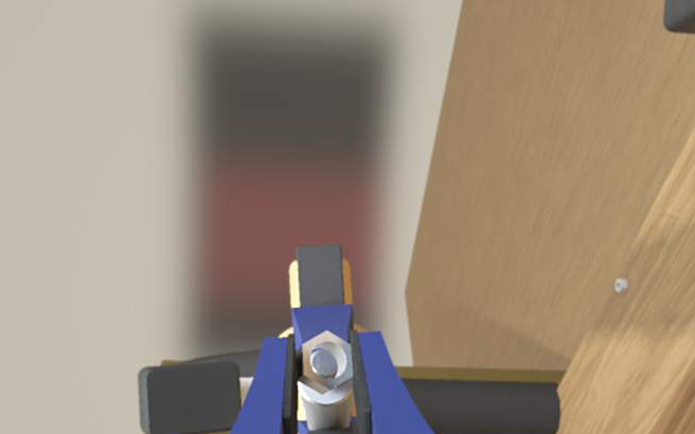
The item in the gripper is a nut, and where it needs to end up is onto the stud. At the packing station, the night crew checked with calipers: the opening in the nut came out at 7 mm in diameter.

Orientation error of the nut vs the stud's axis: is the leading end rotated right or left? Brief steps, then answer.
Leading end at (320, 366)
10 mm back along its center line: (337, 353)
If it were straight, that would be at (319, 352)
The difference has a component of 18.1 px right
At about 5.74 px/mm, that's 18.1 / 5.74 = 3.2 mm
Its back end leans asin(3.2 / 10) = 19° that way, so its leading end points left
Final answer: Left
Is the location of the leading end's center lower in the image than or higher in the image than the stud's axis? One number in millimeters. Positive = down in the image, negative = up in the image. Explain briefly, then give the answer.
Leading end at (320, 366), stud at (325, 362)
Gap along the axis ≈ 10.7 mm
Pushed straight on, it lands at (321, 378)
Its miss has a component of 16.0 px down in the image
Scale that way ≈ 4.77 px/mm
Offset = 16.0 / 4.77 = 3.4 mm
Final answer: +3.4
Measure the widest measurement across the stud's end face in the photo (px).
28 px
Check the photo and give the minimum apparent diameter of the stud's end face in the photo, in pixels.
27 px
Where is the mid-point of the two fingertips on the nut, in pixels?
(324, 360)
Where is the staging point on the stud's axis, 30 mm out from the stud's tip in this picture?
(323, 318)
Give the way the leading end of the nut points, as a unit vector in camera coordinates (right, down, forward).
[-0.36, 0.32, 0.88]
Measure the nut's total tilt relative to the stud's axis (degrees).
18°
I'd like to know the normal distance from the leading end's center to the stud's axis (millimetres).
3.5 mm
